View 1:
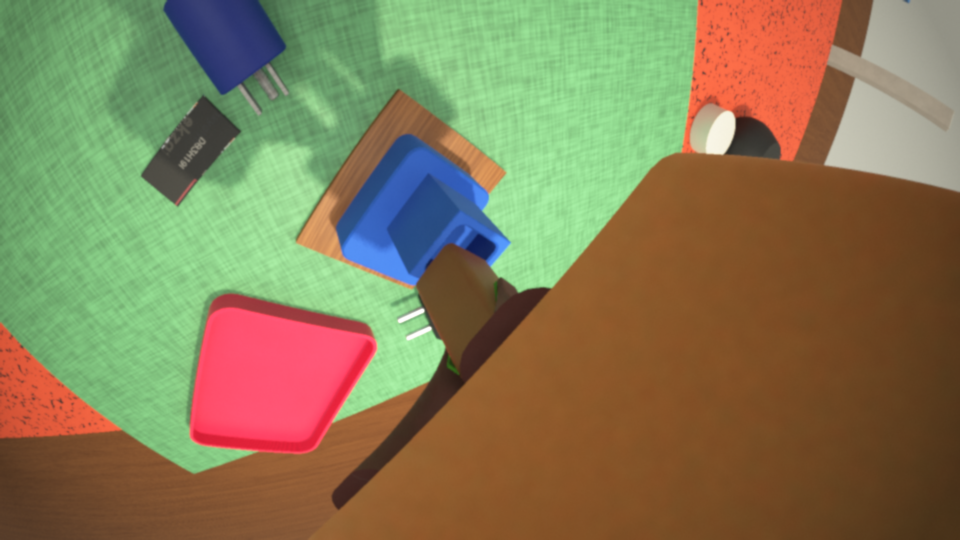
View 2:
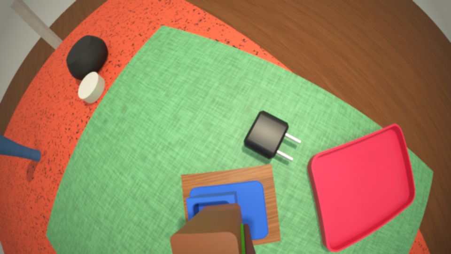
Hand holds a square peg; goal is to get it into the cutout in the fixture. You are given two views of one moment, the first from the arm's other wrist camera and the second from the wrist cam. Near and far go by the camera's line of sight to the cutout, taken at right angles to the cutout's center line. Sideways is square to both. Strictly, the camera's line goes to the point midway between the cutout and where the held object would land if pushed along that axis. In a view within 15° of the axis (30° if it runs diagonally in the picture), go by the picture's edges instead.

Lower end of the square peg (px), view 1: [452, 275]
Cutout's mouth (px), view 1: [462, 258]
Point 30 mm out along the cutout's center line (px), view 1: [496, 306]
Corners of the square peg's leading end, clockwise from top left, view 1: [448, 240], [490, 263], [455, 305], [412, 287]
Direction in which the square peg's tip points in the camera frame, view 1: [-0.41, -0.56, 0.72]
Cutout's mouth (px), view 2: [212, 220]
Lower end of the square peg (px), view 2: [223, 222]
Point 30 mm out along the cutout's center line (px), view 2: [202, 233]
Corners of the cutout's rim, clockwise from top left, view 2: [192, 204], [228, 201], [233, 236], [196, 238]
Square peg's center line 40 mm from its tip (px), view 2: [212, 248]
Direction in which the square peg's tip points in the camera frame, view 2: [0.10, 0.23, 0.97]
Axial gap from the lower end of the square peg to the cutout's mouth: 0.0030 m
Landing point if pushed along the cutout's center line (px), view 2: [223, 221]
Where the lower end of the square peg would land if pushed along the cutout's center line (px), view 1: [449, 270]
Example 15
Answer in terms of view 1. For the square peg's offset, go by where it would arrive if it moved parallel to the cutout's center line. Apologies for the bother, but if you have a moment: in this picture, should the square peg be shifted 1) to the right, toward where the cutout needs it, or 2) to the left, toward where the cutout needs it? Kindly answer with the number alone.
1
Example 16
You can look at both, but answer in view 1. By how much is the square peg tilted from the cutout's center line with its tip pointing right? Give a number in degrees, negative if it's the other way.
0
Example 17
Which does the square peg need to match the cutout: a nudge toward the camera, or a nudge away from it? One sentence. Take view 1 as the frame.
It needs a nudge toward the camera.
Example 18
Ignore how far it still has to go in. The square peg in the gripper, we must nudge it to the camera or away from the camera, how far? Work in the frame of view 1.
To the camera, 1.8 mm.
